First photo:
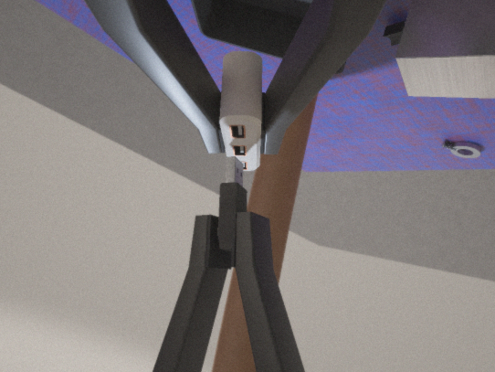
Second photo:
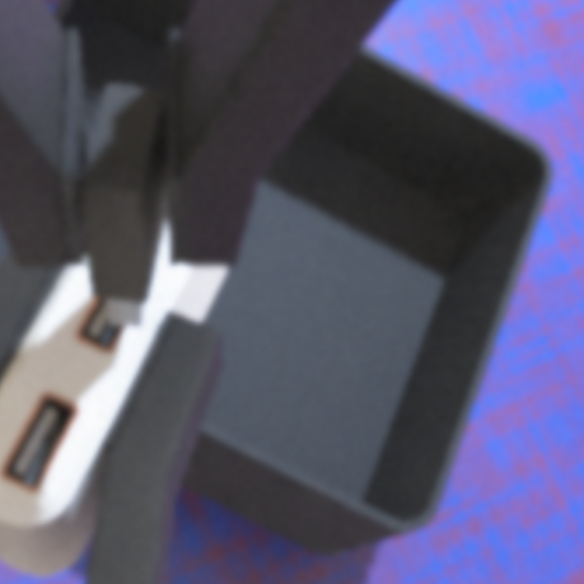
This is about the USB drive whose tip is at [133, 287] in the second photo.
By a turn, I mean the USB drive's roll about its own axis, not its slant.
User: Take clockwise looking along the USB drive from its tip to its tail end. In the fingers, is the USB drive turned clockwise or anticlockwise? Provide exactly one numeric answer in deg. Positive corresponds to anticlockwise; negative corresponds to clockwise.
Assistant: 11
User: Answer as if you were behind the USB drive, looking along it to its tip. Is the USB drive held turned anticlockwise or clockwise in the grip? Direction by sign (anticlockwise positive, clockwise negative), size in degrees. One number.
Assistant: -11
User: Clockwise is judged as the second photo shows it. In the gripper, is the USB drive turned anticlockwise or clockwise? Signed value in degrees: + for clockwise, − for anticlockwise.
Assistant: 11
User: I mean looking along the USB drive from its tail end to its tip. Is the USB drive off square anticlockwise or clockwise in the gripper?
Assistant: clockwise
